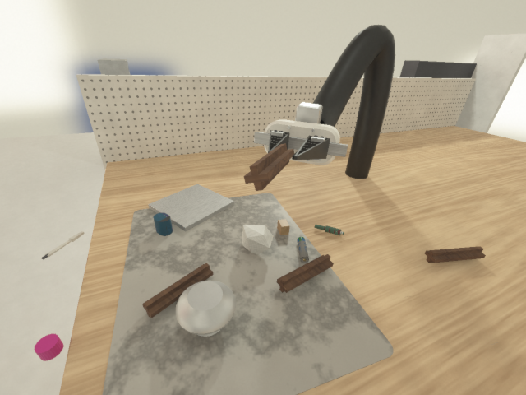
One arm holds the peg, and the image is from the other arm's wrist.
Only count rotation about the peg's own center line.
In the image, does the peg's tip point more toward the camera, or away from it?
toward
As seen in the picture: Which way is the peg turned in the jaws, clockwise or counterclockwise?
counterclockwise
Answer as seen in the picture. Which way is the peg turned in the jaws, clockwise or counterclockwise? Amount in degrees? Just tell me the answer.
counterclockwise, 19°
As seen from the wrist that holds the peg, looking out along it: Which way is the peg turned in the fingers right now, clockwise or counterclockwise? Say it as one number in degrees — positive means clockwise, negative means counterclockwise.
19
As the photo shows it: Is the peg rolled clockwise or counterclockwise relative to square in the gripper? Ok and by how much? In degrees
counterclockwise, 19°
